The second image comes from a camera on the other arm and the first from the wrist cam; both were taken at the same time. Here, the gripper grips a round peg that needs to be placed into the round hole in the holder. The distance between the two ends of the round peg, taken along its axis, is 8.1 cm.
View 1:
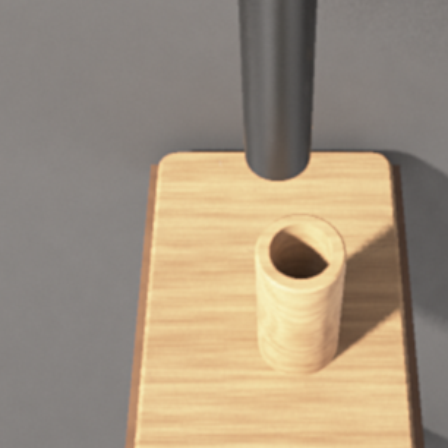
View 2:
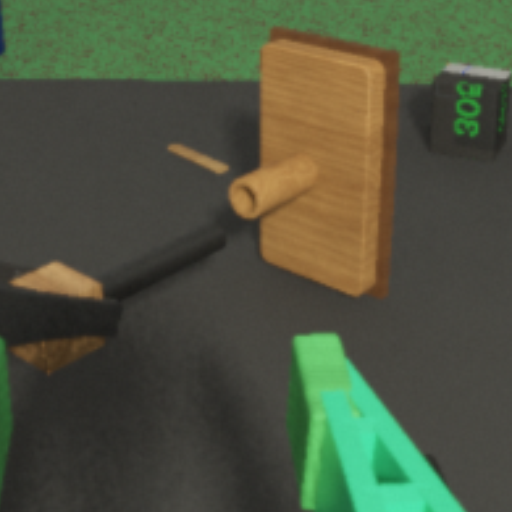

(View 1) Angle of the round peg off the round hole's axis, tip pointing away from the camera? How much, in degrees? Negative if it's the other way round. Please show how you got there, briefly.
If it were straight, the round peg would be seen about 36° from end-on
It's seen about 36° from end-on
Its back end leans 36 - 36 = 0°
Final answer: 0
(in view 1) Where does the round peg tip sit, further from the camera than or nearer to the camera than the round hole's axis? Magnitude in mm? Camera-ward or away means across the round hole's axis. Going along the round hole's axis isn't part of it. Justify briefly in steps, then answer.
View 1: tip at (277, 154), round hole at (300, 251)
View 2: tip at (215, 235), round hole at (244, 199)
Let g be the gap along the axis, d the offset away from view 1's camera, and s the offset to the right in view 1
s ≈ -3.8 mm
In view 1 it looks 14.3 mm out along the axis: 0.51 g + 0.86 d + 0.02 s = 14.3
In view 2 it looks 13.9 mm out along the axis: 0.73 g + 0.4 d + 0.56 s = 13.9
Solving: g = 19.0 mm, d = 5.5 mm
Final answer: Further, 5.5 mm
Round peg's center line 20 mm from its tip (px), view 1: (277, 67)
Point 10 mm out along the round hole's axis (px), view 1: (301, 217)
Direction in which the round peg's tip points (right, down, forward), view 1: [0.00, 0.62, 0.79]
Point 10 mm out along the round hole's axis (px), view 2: (225, 208)
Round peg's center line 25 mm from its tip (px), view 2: (161, 262)
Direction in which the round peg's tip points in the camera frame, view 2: [0.73, -0.30, 0.61]
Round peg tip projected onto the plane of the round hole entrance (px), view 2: (252, 217)
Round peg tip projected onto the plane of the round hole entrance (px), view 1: (277, 221)
